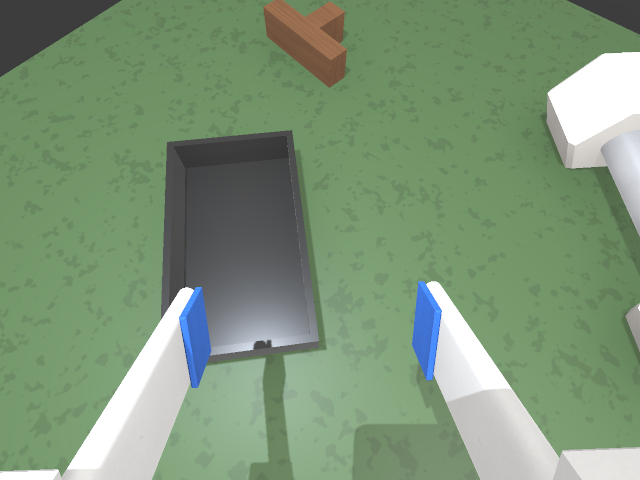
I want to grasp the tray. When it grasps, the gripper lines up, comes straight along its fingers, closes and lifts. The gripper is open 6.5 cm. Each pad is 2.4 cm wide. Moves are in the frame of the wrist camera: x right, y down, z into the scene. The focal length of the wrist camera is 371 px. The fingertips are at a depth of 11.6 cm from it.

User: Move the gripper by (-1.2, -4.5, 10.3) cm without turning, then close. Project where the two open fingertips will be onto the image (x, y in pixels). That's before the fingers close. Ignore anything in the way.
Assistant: (240, 204) and (350, 202)

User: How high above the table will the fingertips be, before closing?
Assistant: 2.7 cm

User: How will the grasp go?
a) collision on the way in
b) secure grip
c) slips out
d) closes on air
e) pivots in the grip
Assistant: b

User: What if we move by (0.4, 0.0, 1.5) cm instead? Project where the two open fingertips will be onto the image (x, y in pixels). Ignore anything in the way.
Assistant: (230, 310) and (414, 305)

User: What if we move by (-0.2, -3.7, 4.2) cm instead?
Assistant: (233, 212) and (386, 209)

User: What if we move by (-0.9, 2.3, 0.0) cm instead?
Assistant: (177, 392) and (384, 385)

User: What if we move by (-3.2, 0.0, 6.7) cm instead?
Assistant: (183, 290) and (315, 287)

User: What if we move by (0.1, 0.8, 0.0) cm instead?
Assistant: (209, 346) and (416, 340)

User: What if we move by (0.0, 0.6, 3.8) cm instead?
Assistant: (235, 313) and (391, 309)

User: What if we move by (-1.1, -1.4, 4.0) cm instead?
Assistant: (210, 265) and (364, 262)
